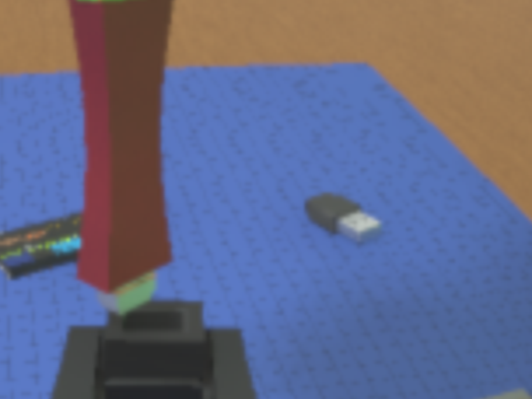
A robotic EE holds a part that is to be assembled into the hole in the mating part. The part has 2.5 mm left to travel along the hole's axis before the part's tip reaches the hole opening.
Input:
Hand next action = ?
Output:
Tilt the part's back end 2 degrees toward the camera, pivoting on its leading end. Roll it 47 degrees clockwise, as seen from its back end. Move the part 4.1 mm right. Then push it straight in.

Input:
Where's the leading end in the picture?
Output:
[126, 303]

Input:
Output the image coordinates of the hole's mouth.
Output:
[155, 319]

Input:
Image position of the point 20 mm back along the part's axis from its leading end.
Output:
[124, 171]

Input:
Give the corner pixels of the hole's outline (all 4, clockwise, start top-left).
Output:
[125, 308], [184, 309], [185, 330], [124, 329]

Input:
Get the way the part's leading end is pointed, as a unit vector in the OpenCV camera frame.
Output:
[-0.01, 0.90, 0.43]

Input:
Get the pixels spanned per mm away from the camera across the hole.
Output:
3.8

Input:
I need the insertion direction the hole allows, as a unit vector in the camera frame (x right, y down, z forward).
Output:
[-0.02, 0.89, 0.46]

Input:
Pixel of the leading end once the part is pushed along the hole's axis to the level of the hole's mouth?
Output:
[126, 318]

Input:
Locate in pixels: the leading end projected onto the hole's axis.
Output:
[155, 304]
